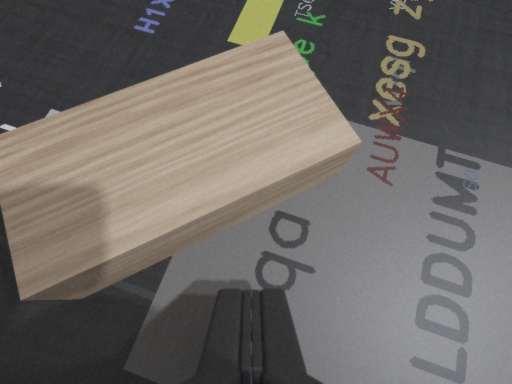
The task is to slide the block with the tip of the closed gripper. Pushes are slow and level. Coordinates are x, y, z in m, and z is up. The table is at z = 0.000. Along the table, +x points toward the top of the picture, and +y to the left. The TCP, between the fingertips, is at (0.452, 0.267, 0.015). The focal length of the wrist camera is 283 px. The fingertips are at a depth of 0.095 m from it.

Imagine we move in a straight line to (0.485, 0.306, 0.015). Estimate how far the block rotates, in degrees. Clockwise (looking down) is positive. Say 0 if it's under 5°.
21
